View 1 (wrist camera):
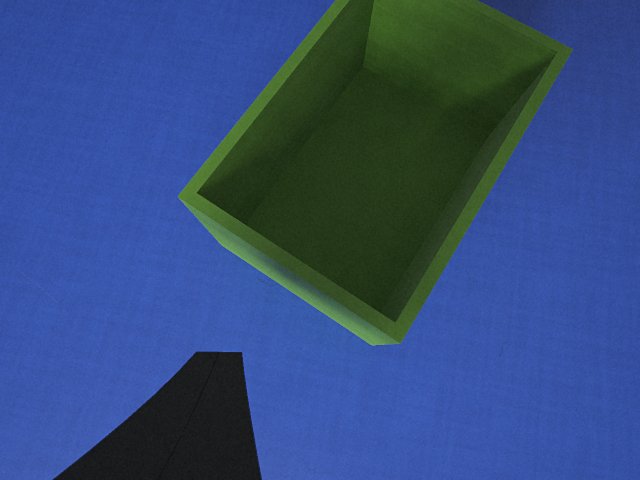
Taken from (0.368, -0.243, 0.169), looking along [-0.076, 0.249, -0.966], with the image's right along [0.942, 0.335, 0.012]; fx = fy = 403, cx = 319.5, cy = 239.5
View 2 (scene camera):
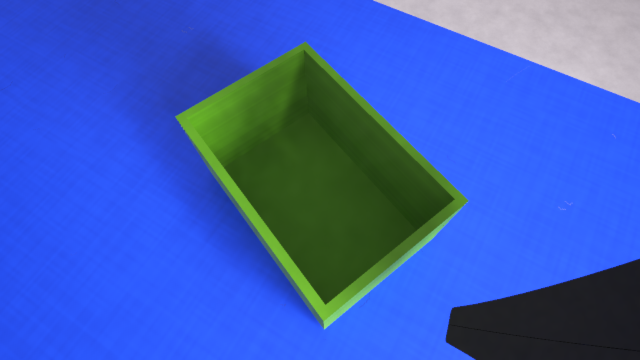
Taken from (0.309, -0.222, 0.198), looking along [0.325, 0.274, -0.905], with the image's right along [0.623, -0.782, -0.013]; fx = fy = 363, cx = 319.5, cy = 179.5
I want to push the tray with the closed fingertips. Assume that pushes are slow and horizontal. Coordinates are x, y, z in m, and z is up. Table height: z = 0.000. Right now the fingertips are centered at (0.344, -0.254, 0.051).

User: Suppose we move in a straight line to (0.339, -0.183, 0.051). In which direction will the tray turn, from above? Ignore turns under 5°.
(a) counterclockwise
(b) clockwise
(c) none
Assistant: b

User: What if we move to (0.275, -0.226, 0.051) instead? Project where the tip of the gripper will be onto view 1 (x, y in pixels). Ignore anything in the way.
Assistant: (50, 190)

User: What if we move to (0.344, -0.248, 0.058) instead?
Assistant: (224, 335)

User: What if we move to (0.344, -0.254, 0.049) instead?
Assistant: (222, 359)
